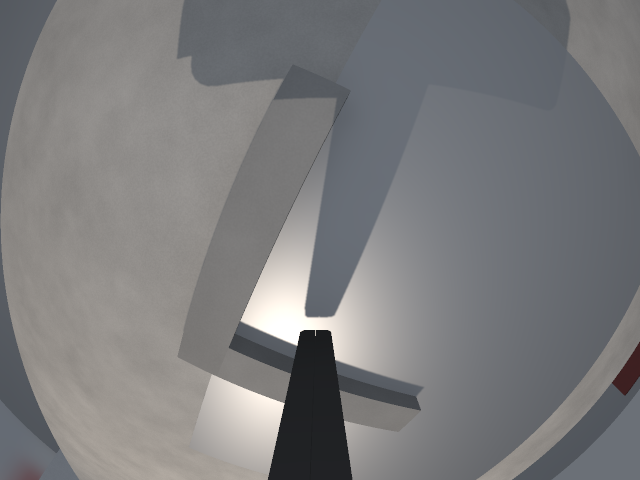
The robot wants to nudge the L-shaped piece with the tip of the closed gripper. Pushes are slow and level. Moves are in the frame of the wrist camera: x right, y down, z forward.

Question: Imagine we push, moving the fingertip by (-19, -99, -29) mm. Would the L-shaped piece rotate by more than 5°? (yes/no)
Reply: yes

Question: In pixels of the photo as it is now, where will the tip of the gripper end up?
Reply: (260, 67)

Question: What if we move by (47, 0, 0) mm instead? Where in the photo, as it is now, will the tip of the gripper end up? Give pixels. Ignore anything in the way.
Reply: (423, 329)

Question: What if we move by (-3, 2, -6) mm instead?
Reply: (308, 342)
